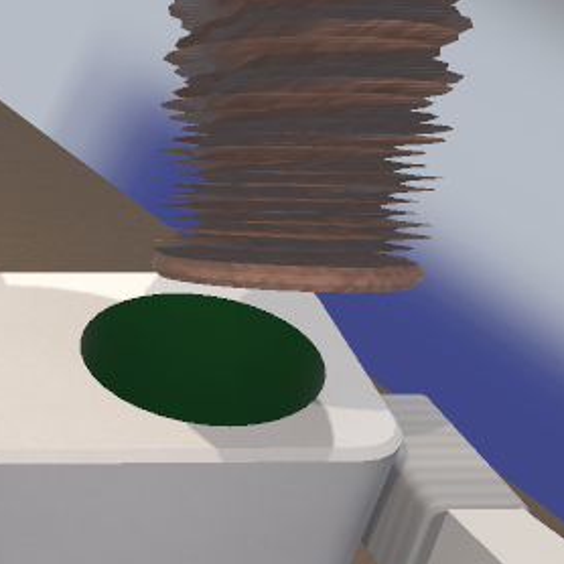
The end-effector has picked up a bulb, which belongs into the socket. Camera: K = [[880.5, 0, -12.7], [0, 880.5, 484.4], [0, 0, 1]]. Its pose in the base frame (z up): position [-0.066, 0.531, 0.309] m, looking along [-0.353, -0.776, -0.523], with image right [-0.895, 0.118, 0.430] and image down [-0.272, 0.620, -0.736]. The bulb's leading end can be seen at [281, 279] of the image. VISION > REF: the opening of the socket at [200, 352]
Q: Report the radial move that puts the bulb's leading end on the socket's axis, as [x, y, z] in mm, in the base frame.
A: [3.3, -7.2, -1.2]

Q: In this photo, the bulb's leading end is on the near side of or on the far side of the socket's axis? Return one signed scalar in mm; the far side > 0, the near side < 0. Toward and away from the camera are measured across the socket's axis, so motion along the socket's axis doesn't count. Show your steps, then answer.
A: Leading end at [281, 279], socket at [200, 352]
Gap along the axis ≈ 12.9 mm
Pushed straight in, it lands at [252, 388]
Its miss has a component of 24.8 px to the near side
Scale that way ≈ 4.92 px/mm
Offset = 24.8 / 4.92 = 5.0 mm
So: -5.0

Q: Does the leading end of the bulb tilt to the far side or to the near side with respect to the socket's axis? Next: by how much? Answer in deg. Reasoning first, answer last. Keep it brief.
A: If it were straight, the bulb would be seen about 64° from end-on
It's seen about 85° from end-on
Its back end leans 85 - 64 = 21° to the far side, so its leading end points to the near side
So: near side, 21°

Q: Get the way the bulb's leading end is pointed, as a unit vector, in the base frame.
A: [-0.35, 0.34, -0.87]

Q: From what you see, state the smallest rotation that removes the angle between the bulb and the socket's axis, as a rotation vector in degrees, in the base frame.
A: [-20, 3, 9]

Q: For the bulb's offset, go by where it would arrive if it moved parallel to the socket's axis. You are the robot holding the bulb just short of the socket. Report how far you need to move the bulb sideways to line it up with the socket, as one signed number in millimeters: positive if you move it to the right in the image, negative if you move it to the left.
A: -6.2 mm

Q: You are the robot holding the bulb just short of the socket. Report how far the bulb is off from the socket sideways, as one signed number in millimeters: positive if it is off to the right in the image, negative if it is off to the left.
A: +6.2 mm

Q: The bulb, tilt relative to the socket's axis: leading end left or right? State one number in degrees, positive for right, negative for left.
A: 7

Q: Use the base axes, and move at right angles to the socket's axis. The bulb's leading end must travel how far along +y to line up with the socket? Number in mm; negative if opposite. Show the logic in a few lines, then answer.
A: Move right ≈ -6.2 mm, along [-0.83, 0.43, 0.36]
Move to the far side ≈ 5.0 mm, along [-0.37, -0.90, 0.22]
y: -6.2 × 0.43 + 5.0 × -0.9 = -7.2 mm
So: -7.2
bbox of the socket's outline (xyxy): [79, 293, 325, 425]
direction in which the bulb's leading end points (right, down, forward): [-0.02, 0.95, 0.32]
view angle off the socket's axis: 59°
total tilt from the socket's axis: 23°
